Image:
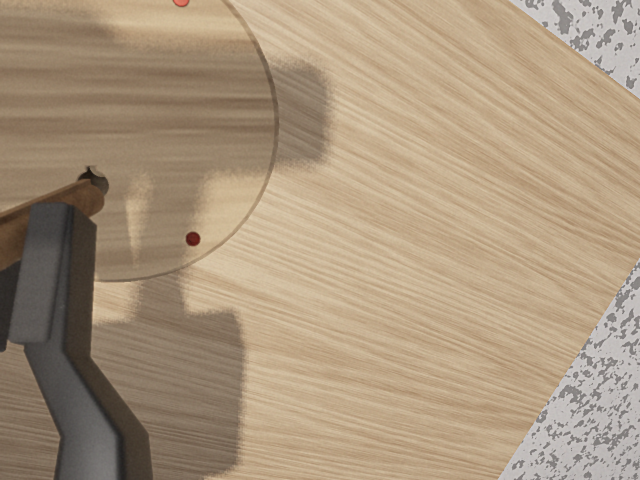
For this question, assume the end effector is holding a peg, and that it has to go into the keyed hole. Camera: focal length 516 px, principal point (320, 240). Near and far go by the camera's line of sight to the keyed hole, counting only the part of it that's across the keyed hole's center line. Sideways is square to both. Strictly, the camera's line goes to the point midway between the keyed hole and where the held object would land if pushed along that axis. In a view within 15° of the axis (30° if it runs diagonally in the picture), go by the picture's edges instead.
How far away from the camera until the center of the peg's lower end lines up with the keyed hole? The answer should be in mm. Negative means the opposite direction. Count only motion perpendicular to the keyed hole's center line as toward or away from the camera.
-0.5

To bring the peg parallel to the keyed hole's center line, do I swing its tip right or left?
left
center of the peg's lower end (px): (89, 199)
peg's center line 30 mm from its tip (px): (25, 232)
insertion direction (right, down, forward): [-0.29, -0.33, 0.90]
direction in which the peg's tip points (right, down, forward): [-0.02, -0.29, 0.96]
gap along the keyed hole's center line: 10.9 mm
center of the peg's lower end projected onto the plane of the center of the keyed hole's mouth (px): (94, 188)
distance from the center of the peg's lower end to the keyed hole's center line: 0.8 mm
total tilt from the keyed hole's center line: 16°
